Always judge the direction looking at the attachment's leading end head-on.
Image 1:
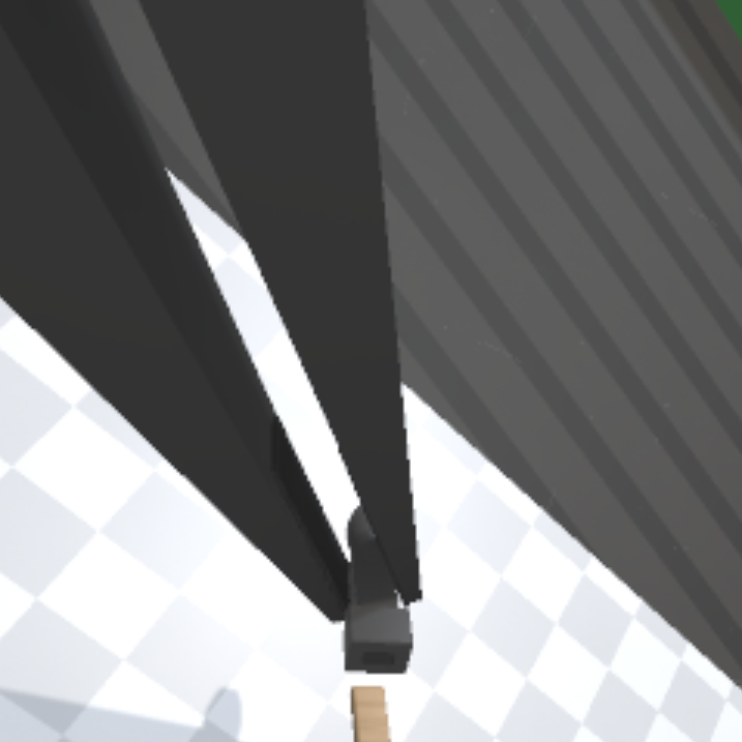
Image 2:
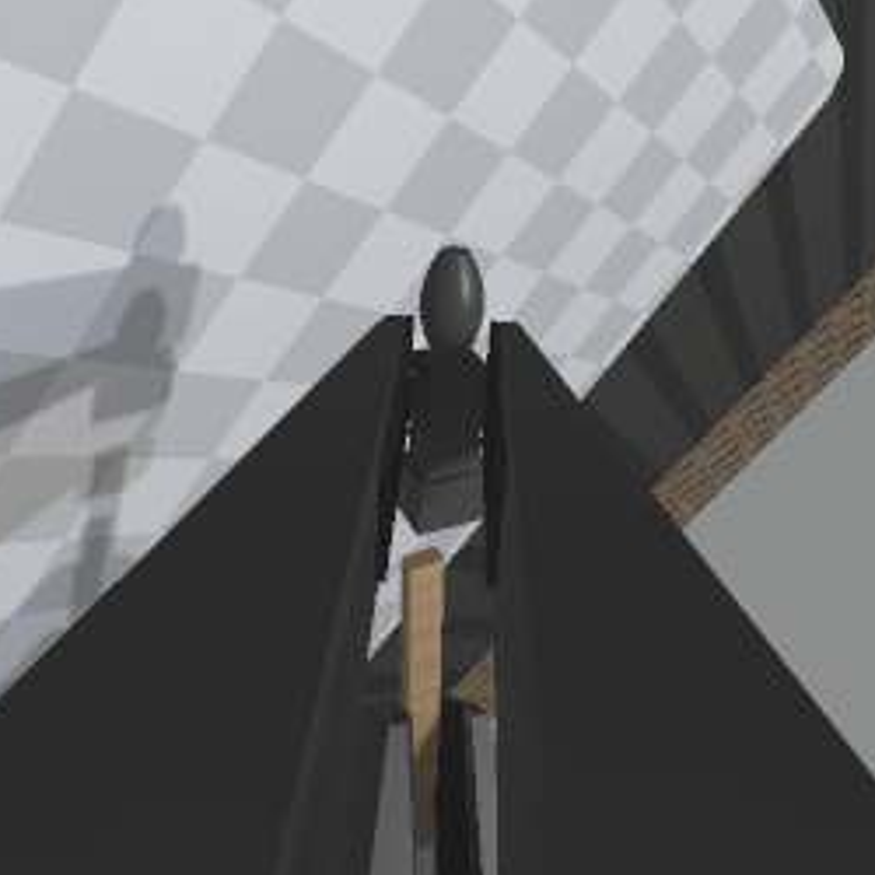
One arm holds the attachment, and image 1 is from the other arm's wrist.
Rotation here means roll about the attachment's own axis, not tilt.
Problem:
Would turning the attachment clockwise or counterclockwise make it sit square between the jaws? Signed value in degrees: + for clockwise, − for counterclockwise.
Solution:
-26
